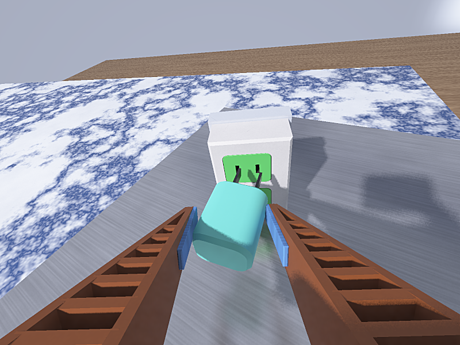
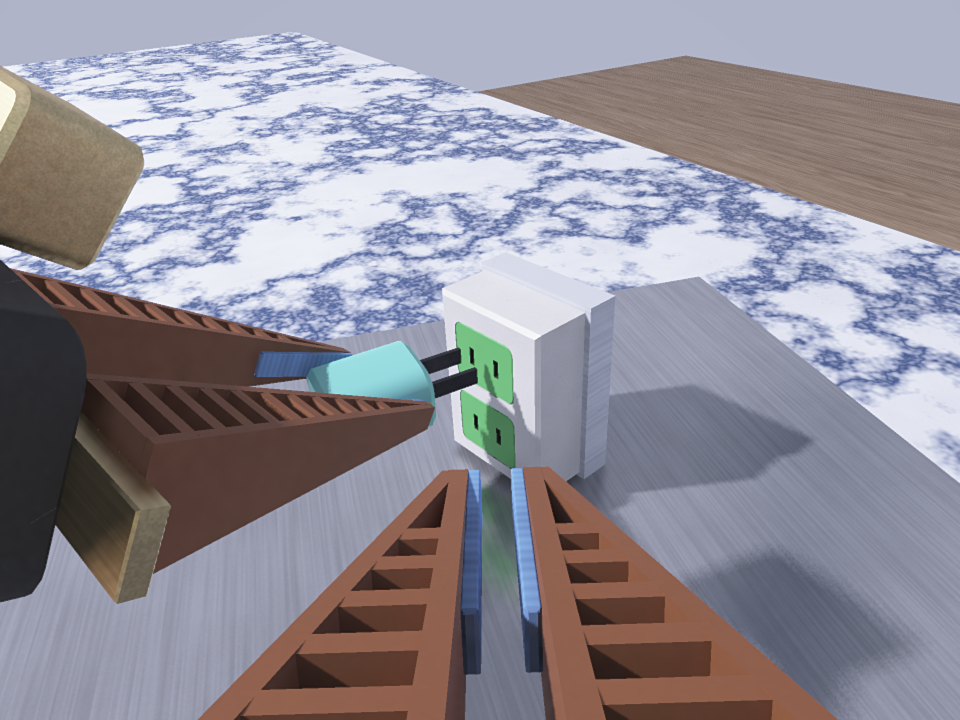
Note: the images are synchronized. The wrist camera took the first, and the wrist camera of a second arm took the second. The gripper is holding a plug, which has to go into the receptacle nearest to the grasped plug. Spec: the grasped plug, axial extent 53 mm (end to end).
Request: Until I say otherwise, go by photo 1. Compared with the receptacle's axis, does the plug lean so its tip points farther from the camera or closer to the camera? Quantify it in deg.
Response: Closer, 3°
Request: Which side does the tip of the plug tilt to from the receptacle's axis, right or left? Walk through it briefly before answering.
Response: Tip at (250, 173)
50 mm back along its center line: (222, 250)
If it were straight, that would be at (250, 251)
The difference has a component of 29.1 px left
At about 2.28 px/mm, that's 29.1 / 2.28 = 12.8 mm
Its back end leans asin(12.8 / 50) = 15° that way, so its tip points right
Answer: Right
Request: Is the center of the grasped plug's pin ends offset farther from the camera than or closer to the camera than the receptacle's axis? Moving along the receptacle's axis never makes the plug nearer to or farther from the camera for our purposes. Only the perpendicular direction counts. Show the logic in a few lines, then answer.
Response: Photo 1: tip at (250, 173), receptacle at (247, 169)
Photo 2: tip at (468, 364), receptacle at (483, 362)
Let g be the gap along the axis, d the offset away from photo 1's camera, and s the offset to the right in photo 1
s ≈ 1.8 mm
In photo 1 it looks 2.5 mm out along the axis: 0.66 g + 0.75 d - 0.01 s = 2.5
In photo 2 it looks -1.8 mm across the axis (down is positive): 0.72 d + 0.69 s = -1.8
Solving: g = 8.6 mm, d = -4.2 mm
Answer: Closer
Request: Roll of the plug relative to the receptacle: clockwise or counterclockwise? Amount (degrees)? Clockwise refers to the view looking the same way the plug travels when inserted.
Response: Clockwise, 5°
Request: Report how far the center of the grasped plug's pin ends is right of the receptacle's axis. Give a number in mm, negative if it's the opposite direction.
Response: 1.8
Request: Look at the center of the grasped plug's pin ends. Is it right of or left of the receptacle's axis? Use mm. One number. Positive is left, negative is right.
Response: -1.8
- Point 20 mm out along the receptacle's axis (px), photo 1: (247, 192)
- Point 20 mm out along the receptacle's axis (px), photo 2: (440, 385)
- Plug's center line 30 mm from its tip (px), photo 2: (387, 392)
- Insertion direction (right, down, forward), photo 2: [0.74, -0.39, 0.55]
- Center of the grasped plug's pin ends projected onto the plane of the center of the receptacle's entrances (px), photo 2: (487, 355)
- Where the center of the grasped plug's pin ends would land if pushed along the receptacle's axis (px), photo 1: (250, 164)
